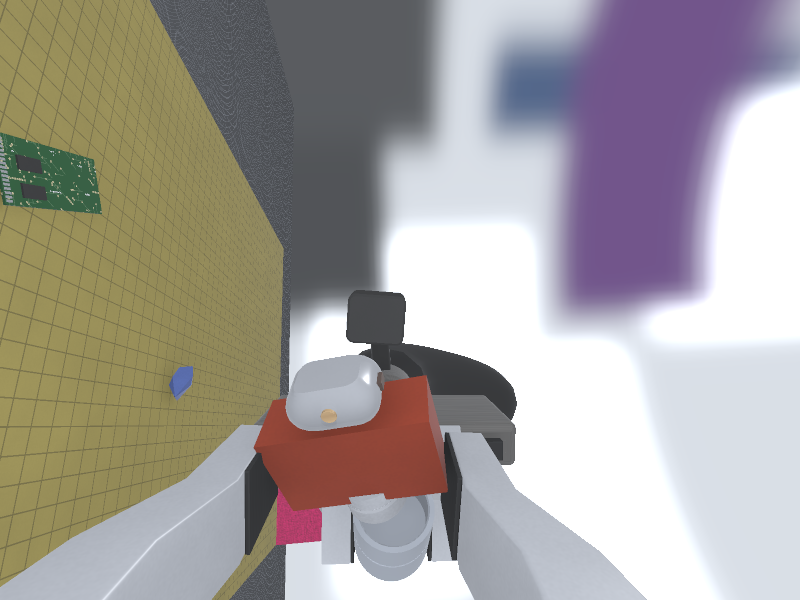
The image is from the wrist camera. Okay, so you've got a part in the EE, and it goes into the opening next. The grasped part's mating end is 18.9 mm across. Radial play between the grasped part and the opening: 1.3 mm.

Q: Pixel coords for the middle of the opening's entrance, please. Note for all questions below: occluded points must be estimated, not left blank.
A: [393, 506]

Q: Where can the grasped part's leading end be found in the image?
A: [379, 494]

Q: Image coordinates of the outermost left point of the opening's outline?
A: [359, 505]

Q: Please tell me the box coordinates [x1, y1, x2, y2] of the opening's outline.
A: [359, 473, 428, 545]

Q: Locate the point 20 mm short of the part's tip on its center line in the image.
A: [360, 451]

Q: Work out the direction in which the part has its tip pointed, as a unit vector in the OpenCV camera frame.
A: [0.23, 0.84, 0.49]

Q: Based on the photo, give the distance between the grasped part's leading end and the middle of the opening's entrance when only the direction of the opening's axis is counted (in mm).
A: 5.3

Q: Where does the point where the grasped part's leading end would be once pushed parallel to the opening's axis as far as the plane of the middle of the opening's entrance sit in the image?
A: [378, 502]

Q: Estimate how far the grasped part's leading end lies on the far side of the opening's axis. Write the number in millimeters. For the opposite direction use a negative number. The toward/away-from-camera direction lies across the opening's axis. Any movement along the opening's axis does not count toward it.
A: 1.1

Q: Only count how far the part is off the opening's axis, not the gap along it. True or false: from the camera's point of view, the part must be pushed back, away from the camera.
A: False

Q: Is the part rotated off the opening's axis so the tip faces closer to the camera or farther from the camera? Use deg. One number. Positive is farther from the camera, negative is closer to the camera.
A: -7

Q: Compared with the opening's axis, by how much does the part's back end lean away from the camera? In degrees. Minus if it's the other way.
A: 7

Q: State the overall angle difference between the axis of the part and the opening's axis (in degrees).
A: 18
